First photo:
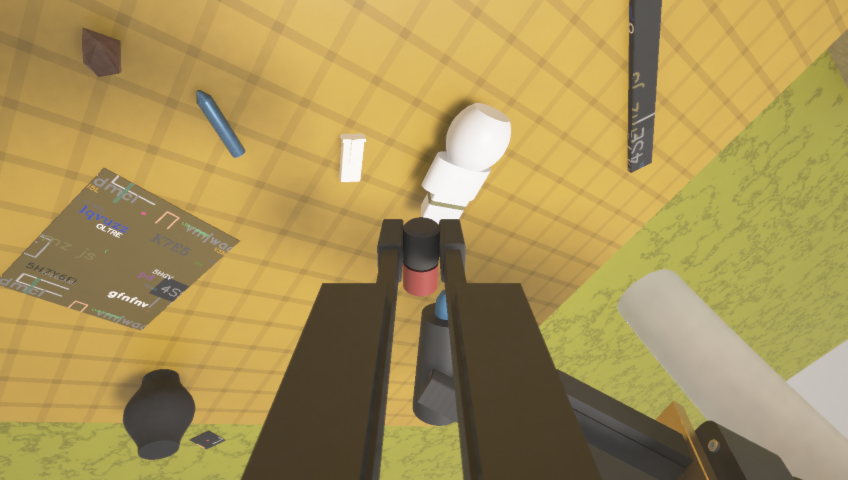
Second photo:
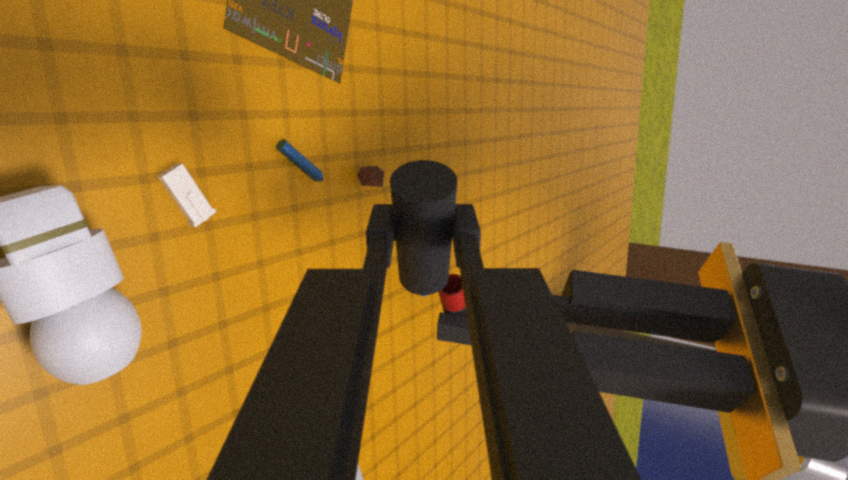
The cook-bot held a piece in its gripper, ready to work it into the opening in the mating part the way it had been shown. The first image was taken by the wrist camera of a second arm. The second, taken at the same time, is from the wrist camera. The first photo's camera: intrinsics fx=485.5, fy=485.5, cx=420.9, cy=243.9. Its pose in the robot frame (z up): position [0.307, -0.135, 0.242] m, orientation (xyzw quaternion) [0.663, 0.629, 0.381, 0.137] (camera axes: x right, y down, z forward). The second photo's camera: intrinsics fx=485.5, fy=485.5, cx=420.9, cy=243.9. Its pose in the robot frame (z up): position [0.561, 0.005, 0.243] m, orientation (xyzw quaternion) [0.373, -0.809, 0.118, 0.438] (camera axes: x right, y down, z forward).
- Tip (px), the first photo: (447, 292)
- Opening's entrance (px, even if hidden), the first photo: (420, 286)
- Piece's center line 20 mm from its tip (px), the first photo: (443, 339)
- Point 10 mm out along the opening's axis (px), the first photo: (419, 308)
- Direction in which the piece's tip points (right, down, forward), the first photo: [0.06, -0.92, -0.38]
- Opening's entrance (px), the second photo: (451, 284)
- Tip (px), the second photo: (423, 291)
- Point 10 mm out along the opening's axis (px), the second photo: (447, 268)
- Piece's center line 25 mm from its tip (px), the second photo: (423, 244)
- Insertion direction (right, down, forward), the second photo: [0.19, 0.67, 0.71]
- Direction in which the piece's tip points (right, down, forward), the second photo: [0.00, 0.69, 0.72]
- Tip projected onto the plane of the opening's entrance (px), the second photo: (427, 304)
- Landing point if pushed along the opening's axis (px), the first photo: (449, 273)

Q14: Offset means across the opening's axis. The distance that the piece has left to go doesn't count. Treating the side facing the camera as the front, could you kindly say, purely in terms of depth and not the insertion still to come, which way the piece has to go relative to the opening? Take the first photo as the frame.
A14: Toward the front

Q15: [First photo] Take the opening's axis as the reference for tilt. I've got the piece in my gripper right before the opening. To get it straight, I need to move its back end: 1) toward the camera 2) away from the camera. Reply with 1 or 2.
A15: 2

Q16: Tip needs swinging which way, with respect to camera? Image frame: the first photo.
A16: Toward the camera.

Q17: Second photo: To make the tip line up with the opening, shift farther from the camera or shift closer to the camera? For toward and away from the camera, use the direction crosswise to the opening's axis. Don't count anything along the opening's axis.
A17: Farther

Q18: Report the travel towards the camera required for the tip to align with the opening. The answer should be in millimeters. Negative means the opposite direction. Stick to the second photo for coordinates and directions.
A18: -7
